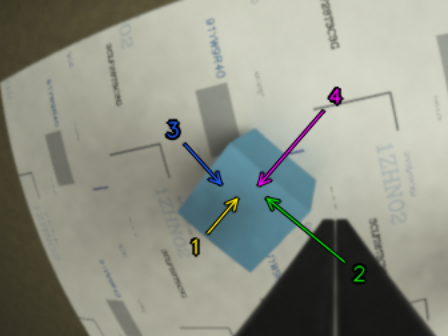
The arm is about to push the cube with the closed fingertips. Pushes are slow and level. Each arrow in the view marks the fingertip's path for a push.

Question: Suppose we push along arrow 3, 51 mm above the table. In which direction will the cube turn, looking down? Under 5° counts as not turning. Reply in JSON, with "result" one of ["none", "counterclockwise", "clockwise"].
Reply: {"result": "none"}
